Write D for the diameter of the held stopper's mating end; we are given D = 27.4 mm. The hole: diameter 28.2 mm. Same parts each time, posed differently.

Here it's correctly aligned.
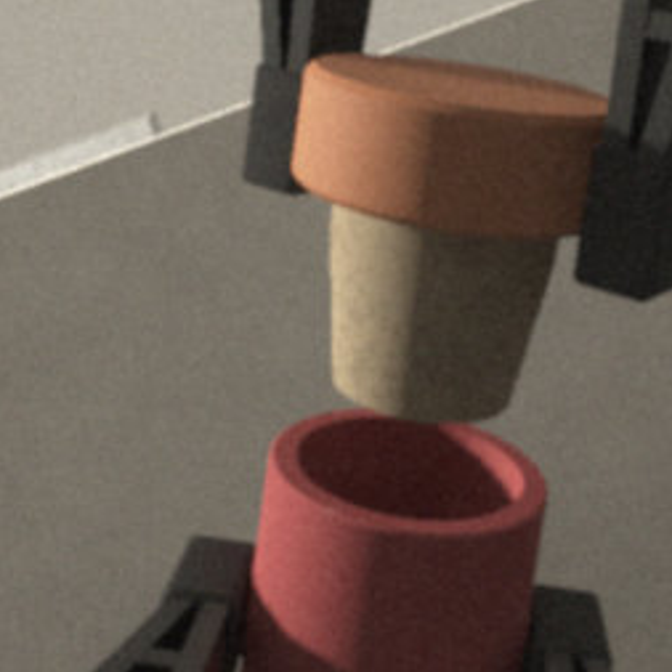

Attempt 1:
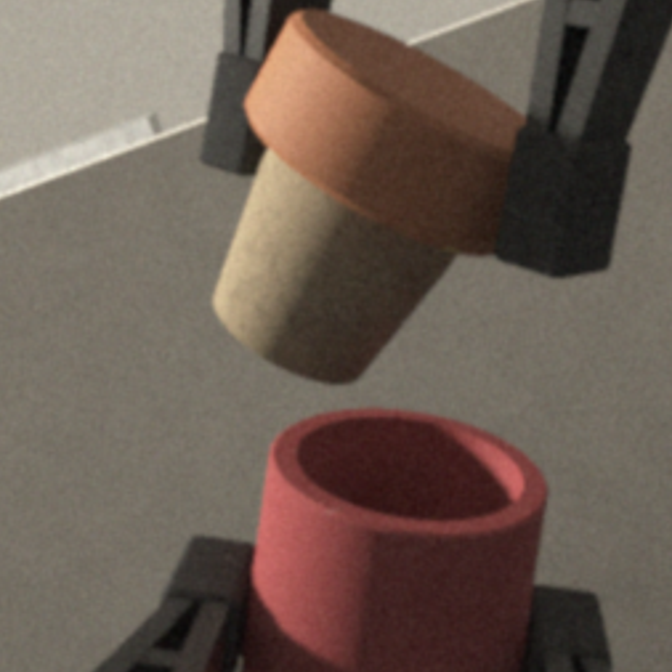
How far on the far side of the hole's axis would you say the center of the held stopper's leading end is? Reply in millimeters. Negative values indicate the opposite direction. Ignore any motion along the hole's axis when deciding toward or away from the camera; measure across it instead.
11
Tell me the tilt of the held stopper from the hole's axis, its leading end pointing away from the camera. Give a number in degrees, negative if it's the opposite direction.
4
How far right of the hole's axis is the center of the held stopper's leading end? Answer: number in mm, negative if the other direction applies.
-17
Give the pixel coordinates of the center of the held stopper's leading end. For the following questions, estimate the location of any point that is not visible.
(289, 332)

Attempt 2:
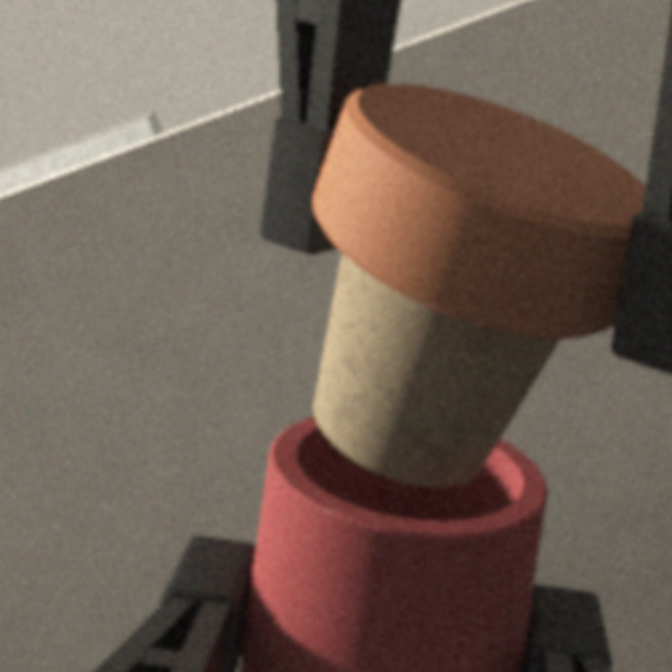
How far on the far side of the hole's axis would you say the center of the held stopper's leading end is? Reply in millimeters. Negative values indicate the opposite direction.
-2
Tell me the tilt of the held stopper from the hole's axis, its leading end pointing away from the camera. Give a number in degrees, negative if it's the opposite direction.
6
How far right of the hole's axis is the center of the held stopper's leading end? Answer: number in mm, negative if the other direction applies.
-2
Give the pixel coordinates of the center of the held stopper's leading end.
(399, 429)

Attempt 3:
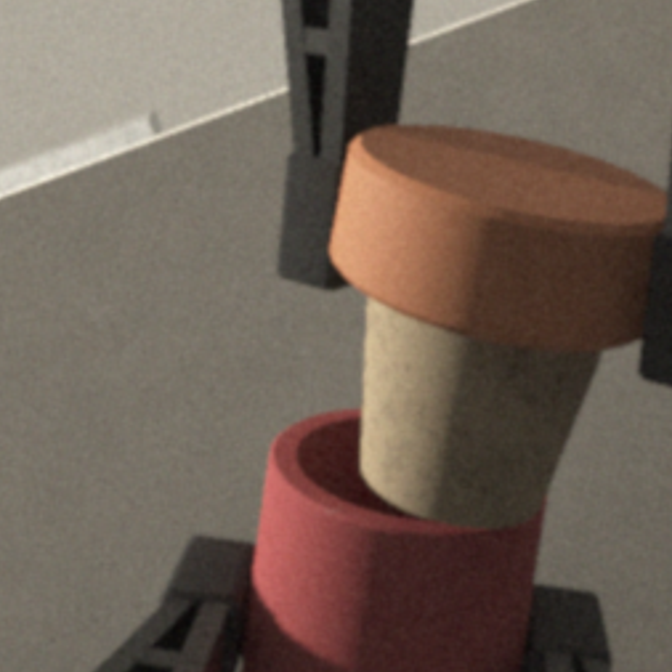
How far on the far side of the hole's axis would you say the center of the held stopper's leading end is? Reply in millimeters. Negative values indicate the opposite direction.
-7
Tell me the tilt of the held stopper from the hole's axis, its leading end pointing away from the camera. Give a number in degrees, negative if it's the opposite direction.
2
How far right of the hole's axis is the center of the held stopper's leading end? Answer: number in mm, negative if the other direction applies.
5
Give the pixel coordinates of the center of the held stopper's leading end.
(451, 477)

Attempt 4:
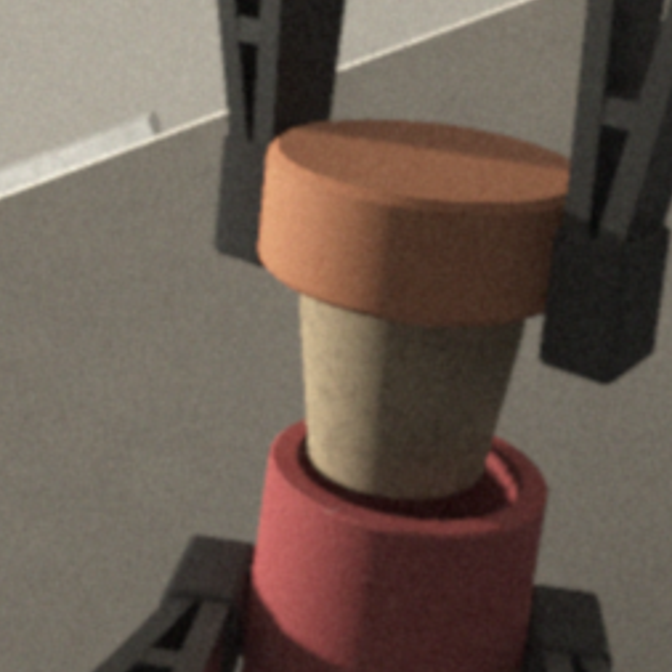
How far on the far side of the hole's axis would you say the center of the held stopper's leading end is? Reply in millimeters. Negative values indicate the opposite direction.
1
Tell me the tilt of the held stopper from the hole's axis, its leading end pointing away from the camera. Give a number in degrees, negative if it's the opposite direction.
3
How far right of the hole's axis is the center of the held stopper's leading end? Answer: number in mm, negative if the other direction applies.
-2
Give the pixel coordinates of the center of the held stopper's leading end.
(397, 452)

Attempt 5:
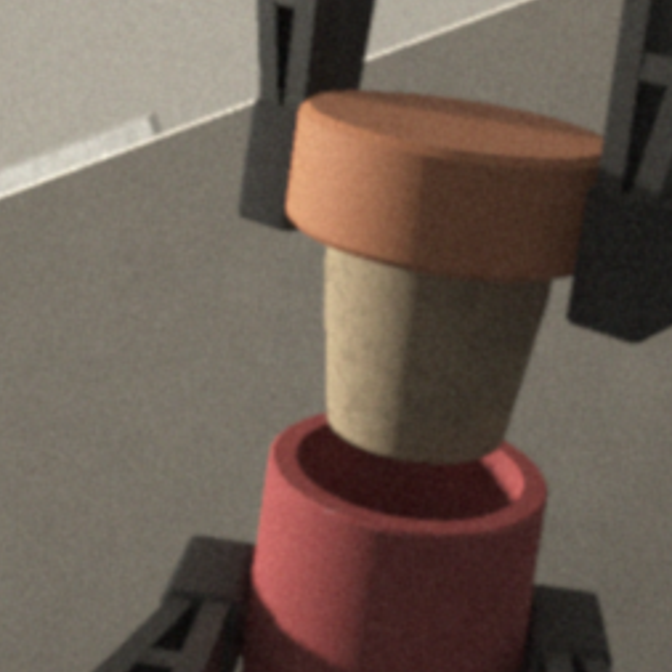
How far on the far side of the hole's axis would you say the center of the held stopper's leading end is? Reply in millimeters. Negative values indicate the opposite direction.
0
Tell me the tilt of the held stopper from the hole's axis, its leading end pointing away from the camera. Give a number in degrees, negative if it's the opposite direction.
0
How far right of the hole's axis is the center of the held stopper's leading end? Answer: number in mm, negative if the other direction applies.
0
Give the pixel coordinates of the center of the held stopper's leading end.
(415, 423)

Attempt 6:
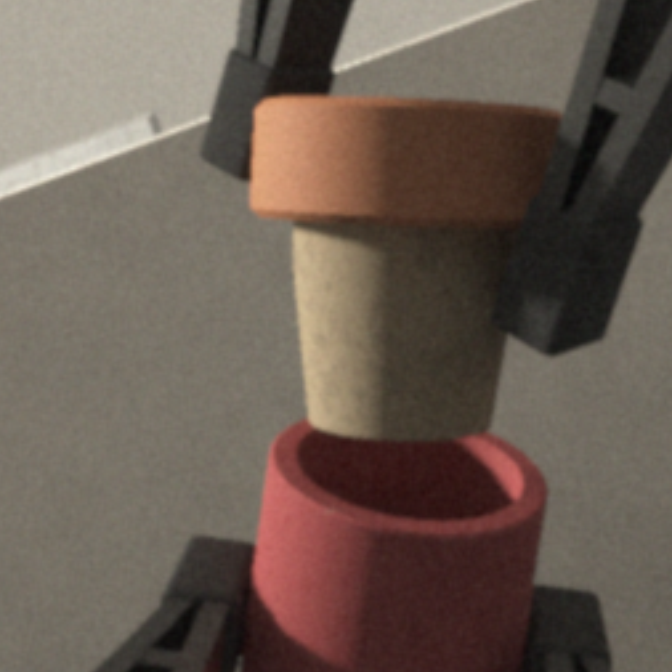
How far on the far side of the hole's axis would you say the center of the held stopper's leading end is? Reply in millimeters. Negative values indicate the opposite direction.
-3
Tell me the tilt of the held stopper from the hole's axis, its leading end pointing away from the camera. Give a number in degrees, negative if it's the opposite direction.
-12
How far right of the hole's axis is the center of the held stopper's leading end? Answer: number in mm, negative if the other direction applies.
-2
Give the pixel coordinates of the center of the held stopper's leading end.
(400, 422)

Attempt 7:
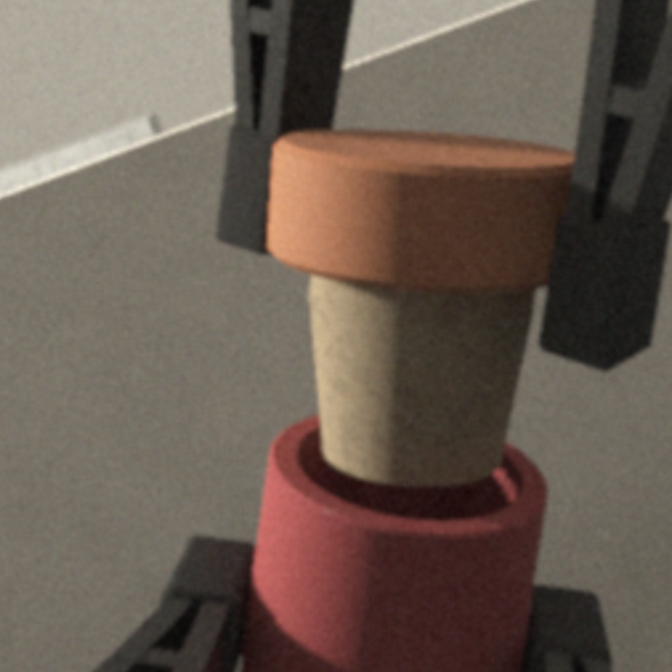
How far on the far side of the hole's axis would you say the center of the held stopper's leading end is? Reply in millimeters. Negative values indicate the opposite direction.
0
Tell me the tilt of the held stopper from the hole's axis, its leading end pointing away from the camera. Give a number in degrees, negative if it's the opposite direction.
-4
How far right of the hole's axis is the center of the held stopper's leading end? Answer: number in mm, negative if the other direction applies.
0
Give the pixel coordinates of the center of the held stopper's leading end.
(412, 453)
